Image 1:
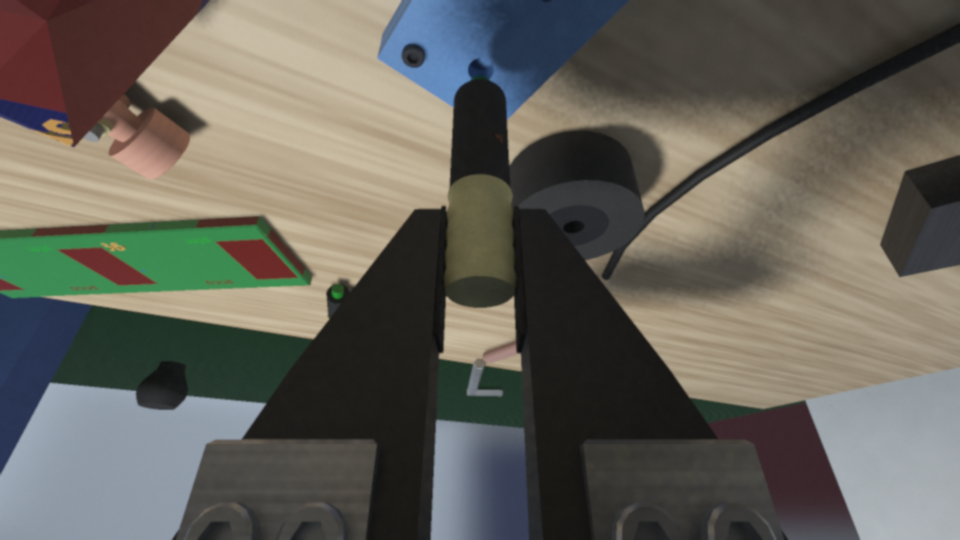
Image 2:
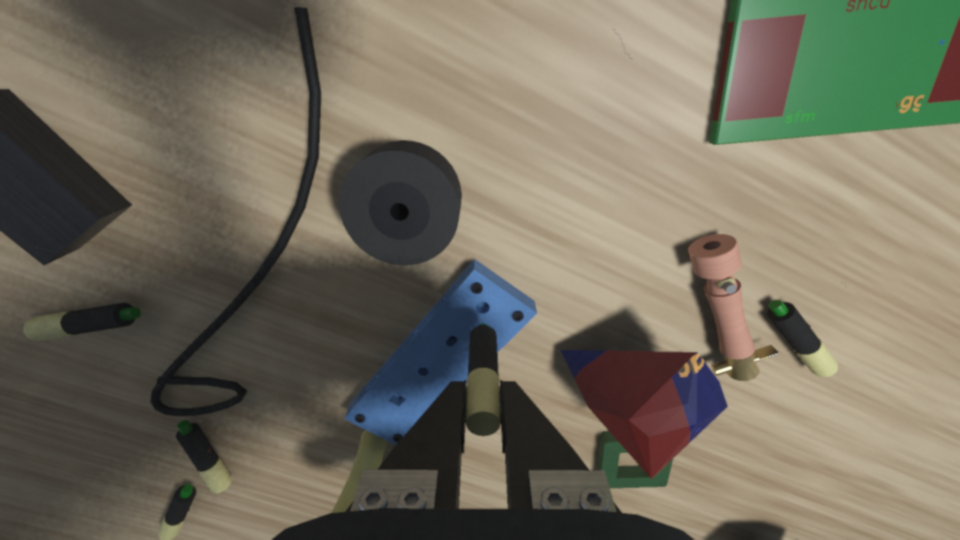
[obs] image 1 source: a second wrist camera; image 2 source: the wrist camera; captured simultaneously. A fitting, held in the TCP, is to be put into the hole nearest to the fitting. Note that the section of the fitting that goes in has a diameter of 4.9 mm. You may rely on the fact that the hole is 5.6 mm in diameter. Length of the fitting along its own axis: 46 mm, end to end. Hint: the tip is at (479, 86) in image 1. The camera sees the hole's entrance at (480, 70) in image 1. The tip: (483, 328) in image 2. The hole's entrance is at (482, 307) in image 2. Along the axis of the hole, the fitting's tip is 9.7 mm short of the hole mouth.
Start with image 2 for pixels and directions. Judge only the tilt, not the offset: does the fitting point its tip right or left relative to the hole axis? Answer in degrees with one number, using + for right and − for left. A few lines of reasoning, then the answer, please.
Tip at (483, 328)
30 mm back along its center line: (483, 384)
If it were straight, that would be at (483, 384)
The difference has a component of 0.1 px left
At about 3.2 px/mm, that's 0.1 / 3.2 = 0.0 mm
Its back end leans asin(0.0 / 30) = 0° that way
Answer: 0

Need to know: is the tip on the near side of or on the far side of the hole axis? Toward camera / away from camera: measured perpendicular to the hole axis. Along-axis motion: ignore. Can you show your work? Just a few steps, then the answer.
Image 2: tip at (483, 328), hole at (482, 307)
Image 1: tip at (479, 86), hole at (480, 70)
Let g be the gap along the axis, d the offset away from image 2's camera, and s the offset to the right in image 2
s ≈ 0.2 mm
In image 2 it looks 7.7 mm out along the axis: 0.54 g + 0.84 d = 7.7
In image 1 it looks 2.8 mm out along the axis: 0.55 g - 0.84 d = 2.8
Solving: g = 9.6 mm, d = 3.0 mm
Answer: far side
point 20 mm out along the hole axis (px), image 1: (480, 134)
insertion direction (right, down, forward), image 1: [0.00, -0.86, 0.51]
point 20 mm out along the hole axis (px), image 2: (482, 338)
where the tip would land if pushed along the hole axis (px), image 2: (483, 314)
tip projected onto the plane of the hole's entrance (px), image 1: (480, 57)

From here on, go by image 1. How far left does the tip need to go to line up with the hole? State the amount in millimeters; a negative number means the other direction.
-0.2
